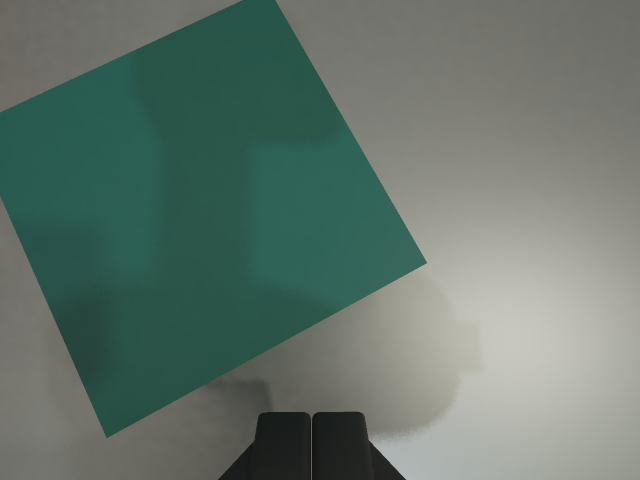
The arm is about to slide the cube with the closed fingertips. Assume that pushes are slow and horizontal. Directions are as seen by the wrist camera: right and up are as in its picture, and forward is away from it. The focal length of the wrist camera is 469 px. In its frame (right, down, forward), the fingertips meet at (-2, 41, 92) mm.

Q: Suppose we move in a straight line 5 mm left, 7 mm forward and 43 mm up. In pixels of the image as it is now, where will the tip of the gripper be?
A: (290, 231)

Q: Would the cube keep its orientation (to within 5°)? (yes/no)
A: no
